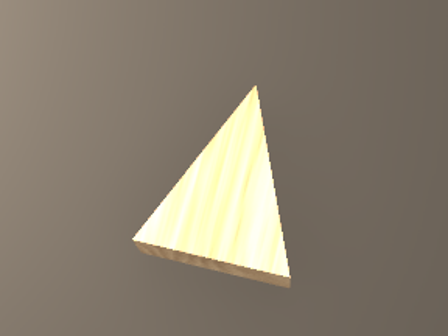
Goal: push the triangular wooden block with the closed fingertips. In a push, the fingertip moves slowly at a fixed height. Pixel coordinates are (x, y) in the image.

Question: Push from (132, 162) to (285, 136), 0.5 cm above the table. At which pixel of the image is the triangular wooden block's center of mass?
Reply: (227, 207)

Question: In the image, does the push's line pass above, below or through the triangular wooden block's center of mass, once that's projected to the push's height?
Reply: Above it

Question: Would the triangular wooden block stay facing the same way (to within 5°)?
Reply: No.
